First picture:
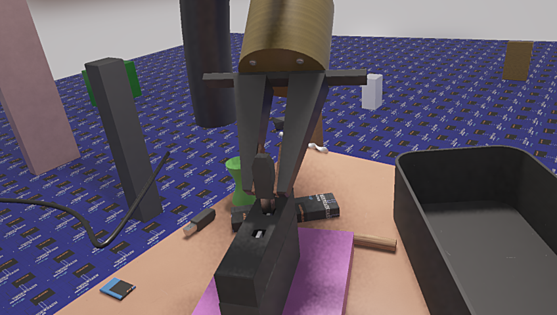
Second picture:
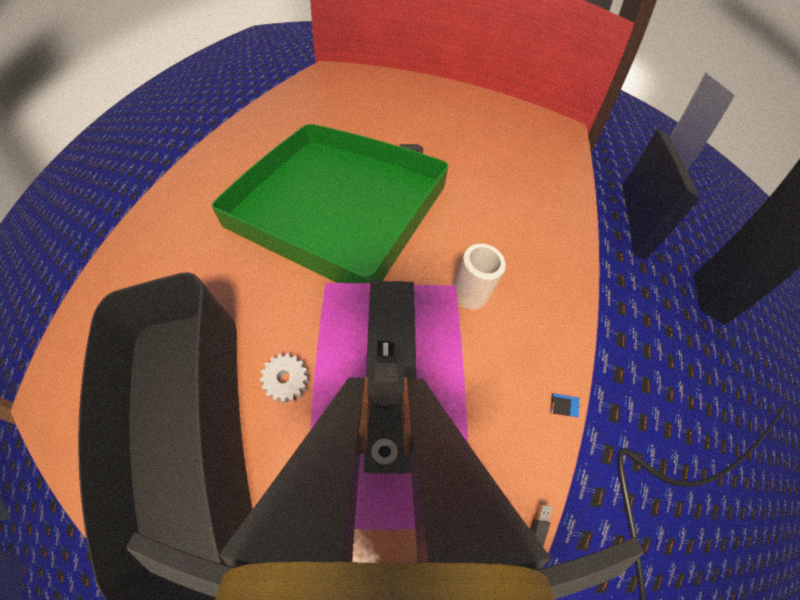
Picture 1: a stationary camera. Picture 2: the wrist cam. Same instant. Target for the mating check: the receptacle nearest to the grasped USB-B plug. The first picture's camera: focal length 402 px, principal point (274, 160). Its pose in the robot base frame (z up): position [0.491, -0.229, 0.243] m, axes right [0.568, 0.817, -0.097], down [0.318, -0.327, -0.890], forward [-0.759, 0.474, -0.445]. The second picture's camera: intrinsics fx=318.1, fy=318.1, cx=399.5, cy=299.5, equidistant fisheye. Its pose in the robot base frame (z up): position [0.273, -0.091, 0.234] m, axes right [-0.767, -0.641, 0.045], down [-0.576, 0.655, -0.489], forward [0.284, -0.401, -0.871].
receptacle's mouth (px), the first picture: (269, 211)
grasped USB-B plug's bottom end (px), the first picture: (268, 210)
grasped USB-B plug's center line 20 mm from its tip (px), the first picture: (265, 184)
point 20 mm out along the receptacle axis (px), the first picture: (266, 186)
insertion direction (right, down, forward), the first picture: [0.10, 0.89, 0.45]
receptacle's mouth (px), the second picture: (385, 398)
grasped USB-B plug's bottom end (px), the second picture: (385, 397)
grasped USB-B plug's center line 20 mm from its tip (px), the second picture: (385, 387)
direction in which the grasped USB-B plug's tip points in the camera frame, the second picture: [-0.04, 0.49, 0.87]
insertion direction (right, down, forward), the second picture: [-0.04, 0.49, 0.87]
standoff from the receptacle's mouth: 1.2 mm
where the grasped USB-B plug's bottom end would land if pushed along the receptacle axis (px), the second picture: (385, 398)
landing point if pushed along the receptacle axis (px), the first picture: (268, 211)
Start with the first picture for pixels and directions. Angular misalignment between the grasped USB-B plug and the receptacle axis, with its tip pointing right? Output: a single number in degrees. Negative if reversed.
0
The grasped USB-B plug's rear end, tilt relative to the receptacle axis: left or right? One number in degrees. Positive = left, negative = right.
0
